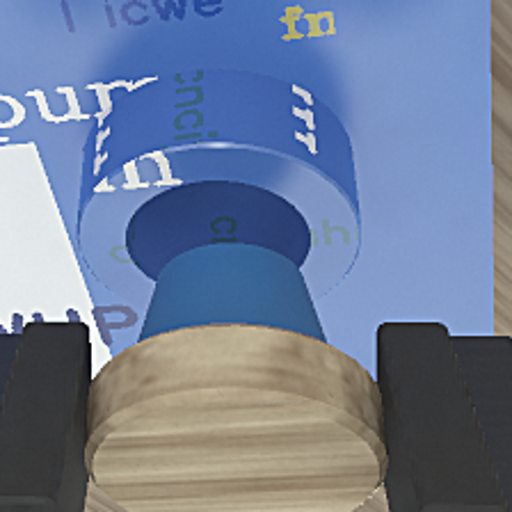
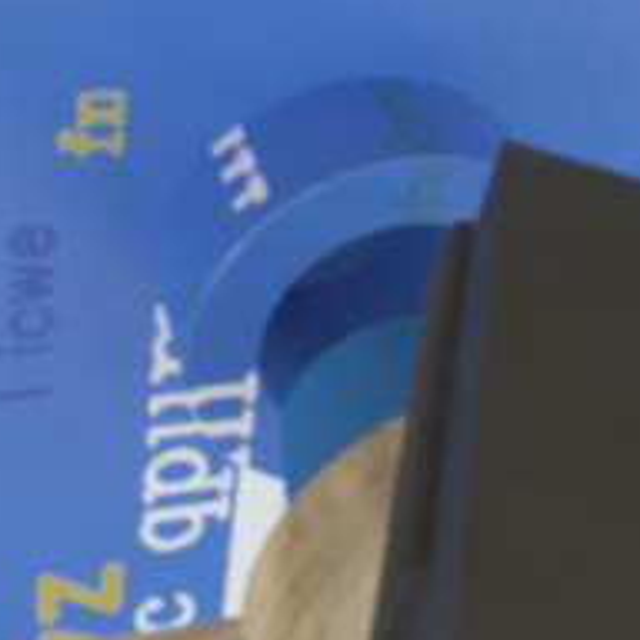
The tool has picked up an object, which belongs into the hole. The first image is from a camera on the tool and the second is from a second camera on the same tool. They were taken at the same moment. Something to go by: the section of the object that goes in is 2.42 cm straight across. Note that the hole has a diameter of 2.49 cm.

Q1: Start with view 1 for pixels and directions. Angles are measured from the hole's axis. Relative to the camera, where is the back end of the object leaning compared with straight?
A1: Away from the camera
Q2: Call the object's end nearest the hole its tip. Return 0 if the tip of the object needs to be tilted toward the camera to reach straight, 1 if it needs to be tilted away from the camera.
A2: 1
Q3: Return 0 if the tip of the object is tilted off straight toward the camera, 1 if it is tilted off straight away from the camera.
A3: 0
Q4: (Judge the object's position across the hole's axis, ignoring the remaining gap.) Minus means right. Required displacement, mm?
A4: 1.6 mm
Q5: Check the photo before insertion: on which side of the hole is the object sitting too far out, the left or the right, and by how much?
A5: The right, 1.6 mm
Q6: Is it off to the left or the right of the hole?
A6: right
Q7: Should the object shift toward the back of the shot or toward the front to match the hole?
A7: Toward the back
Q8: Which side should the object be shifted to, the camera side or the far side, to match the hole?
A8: The far side, 4.6 mm.
